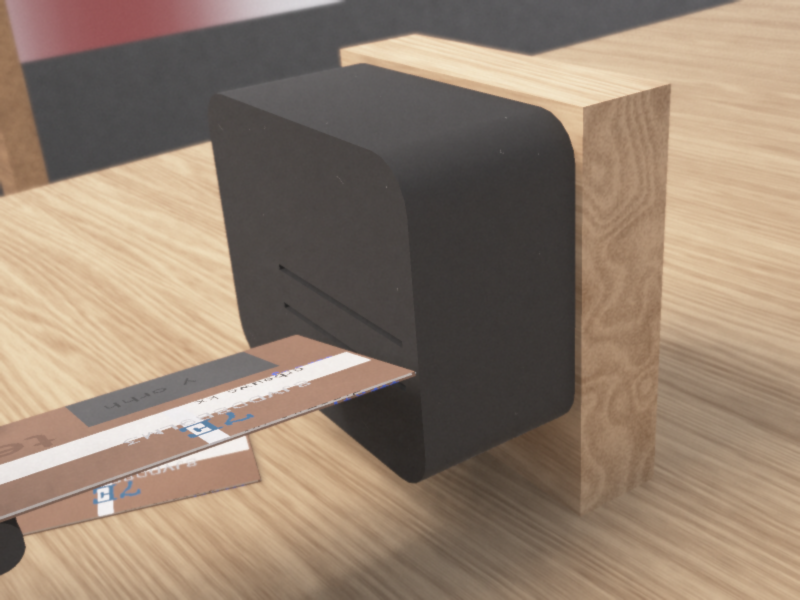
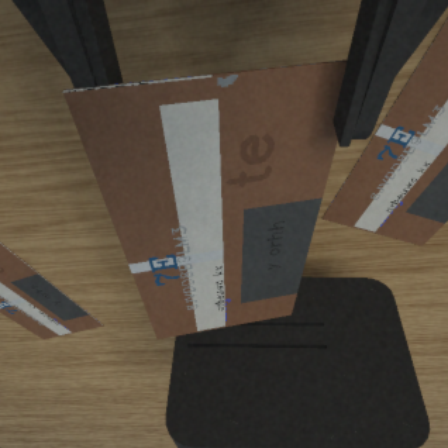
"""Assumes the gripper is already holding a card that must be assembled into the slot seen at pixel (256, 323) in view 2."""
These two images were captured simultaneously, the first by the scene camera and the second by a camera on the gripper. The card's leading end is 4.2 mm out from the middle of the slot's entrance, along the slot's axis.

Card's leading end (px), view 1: (350, 352)
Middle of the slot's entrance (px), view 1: (339, 343)
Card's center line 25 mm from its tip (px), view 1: (244, 387)
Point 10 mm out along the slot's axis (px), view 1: (301, 357)
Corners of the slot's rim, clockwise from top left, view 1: (285, 302), (403, 384), (404, 391), (286, 308)
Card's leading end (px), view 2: (225, 326)
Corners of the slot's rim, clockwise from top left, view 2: (192, 321), (321, 322), (322, 326), (192, 324)
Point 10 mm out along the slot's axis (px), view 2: (257, 309)
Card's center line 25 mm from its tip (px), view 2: (224, 286)
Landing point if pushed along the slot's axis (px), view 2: (225, 332)
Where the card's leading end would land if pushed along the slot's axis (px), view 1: (366, 346)
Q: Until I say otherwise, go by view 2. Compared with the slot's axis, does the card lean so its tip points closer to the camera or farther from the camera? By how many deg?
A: 2 degrees farther
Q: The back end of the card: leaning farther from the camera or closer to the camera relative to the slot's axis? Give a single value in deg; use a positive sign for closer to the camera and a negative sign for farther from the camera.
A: +2
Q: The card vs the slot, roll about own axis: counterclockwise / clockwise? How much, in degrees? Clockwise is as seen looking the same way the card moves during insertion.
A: 13 degrees counterclockwise
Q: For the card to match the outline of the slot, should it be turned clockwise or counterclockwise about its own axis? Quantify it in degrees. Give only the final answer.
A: 13 degrees clockwise
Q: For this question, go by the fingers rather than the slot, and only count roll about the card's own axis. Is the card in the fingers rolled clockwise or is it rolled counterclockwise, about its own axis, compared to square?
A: Counterclockwise
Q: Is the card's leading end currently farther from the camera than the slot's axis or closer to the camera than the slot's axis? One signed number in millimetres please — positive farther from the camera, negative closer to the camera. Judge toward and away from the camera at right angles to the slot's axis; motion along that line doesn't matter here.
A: -4.1
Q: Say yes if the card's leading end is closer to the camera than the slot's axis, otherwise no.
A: Yes
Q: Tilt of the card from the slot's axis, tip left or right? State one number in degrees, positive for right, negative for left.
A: -1
